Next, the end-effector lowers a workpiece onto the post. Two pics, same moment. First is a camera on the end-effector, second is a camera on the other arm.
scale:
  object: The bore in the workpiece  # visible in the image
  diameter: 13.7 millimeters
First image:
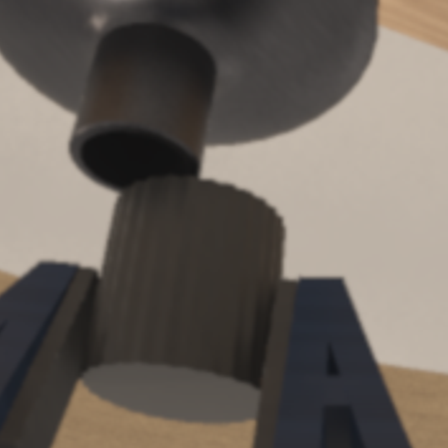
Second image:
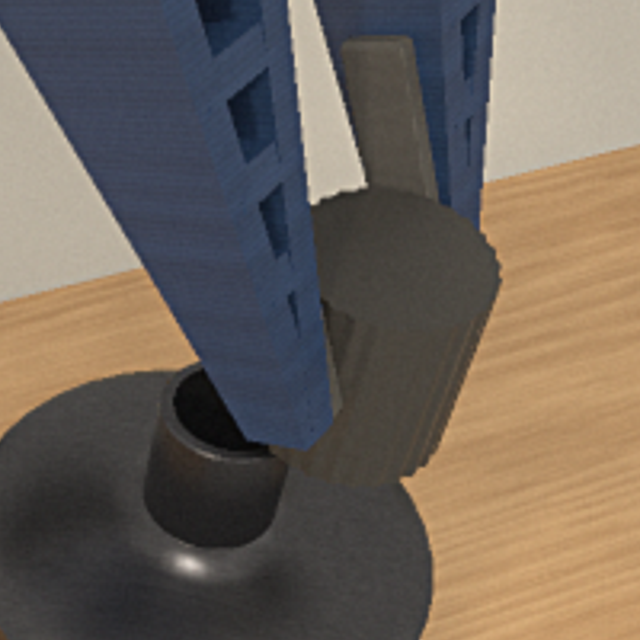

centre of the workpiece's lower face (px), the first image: x=199, y=222
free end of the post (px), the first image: x=133, y=164
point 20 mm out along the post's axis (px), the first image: x=95, y=358
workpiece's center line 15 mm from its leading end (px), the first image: x=181, y=358
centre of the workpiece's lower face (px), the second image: x=344, y=413
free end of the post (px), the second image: x=231, y=407
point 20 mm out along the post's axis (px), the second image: x=272, y=241
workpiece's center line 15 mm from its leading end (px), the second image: x=383, y=291
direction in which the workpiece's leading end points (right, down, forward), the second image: [-0.05, 0.65, 0.76]
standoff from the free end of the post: 1 mm
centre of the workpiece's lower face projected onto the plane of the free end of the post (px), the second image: x=341, y=422
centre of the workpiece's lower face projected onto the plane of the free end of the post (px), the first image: x=200, y=212
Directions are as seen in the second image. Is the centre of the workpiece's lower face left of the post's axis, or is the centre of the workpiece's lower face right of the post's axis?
right
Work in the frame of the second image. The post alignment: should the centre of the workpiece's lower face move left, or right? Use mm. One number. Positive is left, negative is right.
10
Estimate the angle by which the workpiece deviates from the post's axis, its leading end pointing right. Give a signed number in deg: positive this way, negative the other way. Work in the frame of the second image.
0
